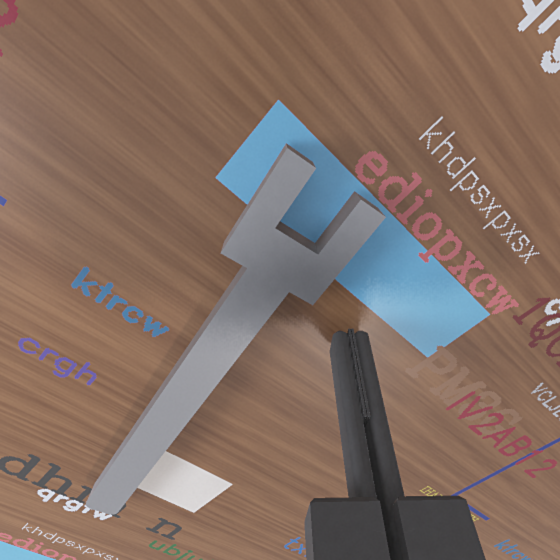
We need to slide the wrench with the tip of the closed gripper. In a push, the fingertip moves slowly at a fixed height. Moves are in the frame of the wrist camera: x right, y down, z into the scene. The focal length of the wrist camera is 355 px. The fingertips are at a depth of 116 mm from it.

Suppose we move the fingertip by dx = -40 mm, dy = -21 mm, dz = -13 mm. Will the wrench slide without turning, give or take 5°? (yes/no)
no
